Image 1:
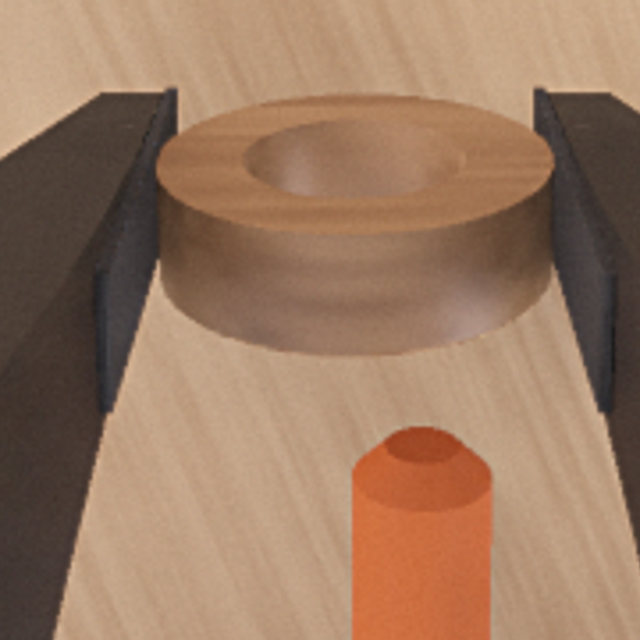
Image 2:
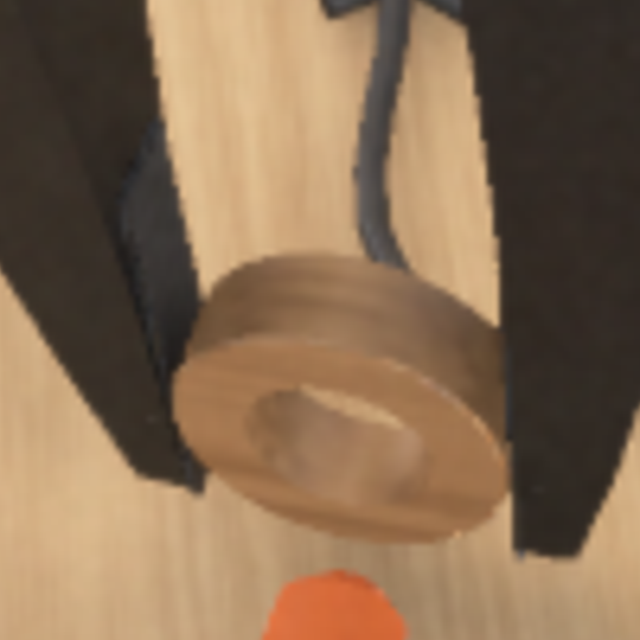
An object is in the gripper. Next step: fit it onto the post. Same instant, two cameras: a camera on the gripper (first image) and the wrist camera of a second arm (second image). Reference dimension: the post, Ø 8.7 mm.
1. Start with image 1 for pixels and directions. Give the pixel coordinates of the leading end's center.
[356, 268]
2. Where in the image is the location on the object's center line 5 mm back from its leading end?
[355, 190]
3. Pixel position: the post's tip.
[422, 444]
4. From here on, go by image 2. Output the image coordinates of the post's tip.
[350, 591]
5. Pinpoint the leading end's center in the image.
[338, 449]
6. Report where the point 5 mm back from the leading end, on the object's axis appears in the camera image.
[357, 390]
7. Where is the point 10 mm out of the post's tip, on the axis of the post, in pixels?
[391, 469]
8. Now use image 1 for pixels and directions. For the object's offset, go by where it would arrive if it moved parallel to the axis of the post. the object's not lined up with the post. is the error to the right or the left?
to the left
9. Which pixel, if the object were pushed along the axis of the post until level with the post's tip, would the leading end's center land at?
[356, 440]
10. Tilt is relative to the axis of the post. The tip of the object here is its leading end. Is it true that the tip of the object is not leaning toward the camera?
Yes
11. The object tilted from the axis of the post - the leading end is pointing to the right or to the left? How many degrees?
right, 1 degree
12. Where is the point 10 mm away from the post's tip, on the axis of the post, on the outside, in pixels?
[423, 291]
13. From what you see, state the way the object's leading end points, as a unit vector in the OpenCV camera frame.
[0.01, 0.98, 0.22]
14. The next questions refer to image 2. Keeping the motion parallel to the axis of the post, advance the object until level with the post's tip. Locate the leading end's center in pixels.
[291, 584]
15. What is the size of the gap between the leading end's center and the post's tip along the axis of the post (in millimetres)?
11.2 mm
